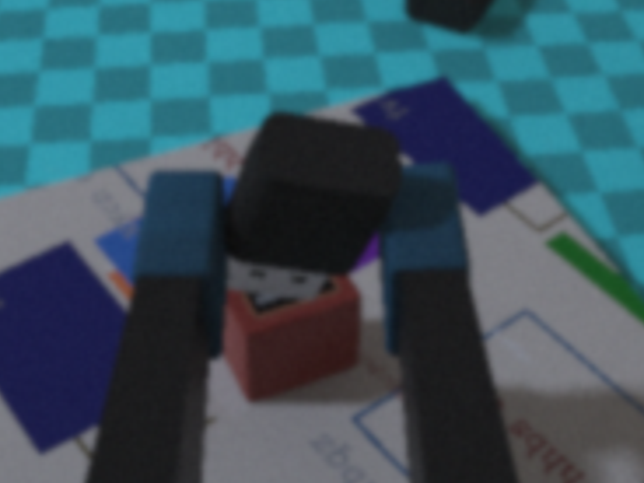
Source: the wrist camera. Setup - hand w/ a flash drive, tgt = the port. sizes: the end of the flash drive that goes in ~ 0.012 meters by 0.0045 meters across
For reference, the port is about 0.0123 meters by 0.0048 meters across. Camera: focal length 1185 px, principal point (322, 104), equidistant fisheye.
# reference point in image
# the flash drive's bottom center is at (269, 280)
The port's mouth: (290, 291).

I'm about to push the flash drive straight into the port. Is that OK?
No. Tilt the flash drive's back end 13 degrees to the left and 17 degrees further from the camera, pivoting on its bottom. Roll it 24 degrees anticlockwise, as seen from its back end. Shift the flash drive 3 mm to the right and 7 mm further from the camera. Then push it straight in.

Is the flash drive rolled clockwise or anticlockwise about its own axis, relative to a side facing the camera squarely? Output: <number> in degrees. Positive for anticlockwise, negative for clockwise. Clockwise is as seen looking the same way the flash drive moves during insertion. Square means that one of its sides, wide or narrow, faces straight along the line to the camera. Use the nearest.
20
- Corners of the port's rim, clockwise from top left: (244, 292), (322, 267), (337, 289), (257, 315)
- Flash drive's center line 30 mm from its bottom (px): (326, 163)
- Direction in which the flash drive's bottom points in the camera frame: [-0.25, 0.55, 0.80]
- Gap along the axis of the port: 10 mm
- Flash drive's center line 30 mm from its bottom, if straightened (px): (267, 100)
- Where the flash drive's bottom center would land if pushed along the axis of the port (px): (270, 330)
